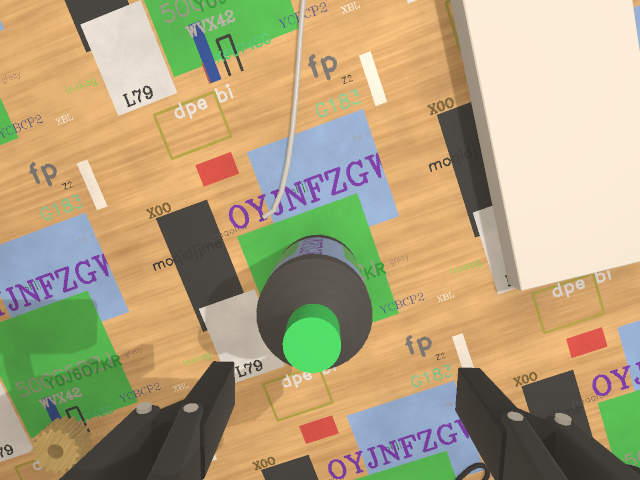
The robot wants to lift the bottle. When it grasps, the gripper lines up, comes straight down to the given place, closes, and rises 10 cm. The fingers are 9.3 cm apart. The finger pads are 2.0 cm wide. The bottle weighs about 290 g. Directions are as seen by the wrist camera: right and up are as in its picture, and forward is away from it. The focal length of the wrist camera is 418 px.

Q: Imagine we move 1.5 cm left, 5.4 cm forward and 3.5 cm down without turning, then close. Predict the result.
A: The fingers miss it, and close on air.
